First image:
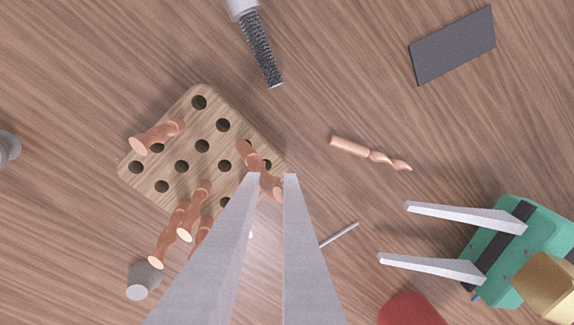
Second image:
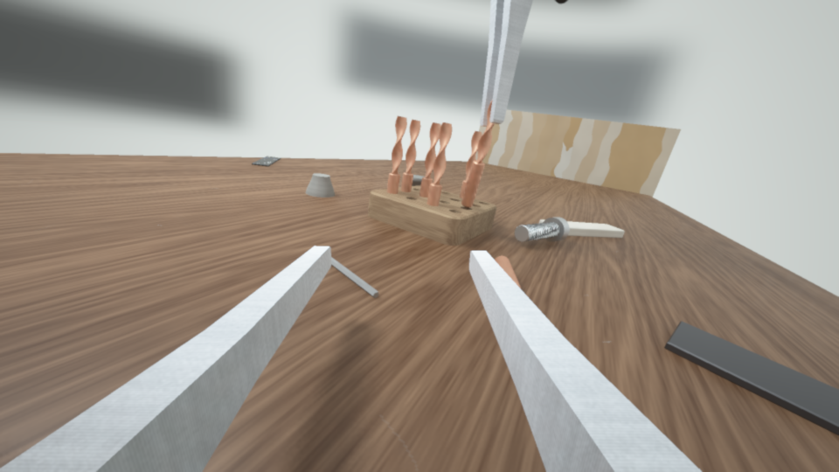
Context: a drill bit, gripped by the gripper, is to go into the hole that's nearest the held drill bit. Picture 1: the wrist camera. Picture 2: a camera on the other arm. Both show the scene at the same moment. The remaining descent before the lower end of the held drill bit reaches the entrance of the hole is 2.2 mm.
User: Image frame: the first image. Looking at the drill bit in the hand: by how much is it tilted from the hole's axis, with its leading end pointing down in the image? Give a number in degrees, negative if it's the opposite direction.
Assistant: -1

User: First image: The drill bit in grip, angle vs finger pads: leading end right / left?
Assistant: Left

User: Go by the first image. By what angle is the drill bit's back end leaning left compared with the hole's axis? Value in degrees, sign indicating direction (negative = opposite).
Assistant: -11

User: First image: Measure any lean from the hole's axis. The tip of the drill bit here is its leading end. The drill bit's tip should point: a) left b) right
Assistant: b
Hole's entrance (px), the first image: (245, 146)
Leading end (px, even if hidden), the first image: (241, 145)
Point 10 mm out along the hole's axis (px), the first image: (245, 149)
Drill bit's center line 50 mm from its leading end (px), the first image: (257, 165)
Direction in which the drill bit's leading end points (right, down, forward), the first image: [-0.35, -0.30, 0.89]
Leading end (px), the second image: (466, 205)
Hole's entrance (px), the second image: (466, 208)
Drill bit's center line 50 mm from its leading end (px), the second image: (482, 152)
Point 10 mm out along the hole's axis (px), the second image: (468, 197)
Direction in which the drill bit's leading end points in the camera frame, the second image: [-0.19, 0.85, 0.49]
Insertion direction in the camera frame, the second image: [-0.16, 0.93, 0.32]
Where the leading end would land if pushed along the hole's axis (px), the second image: (466, 207)
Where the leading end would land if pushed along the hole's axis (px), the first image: (241, 145)
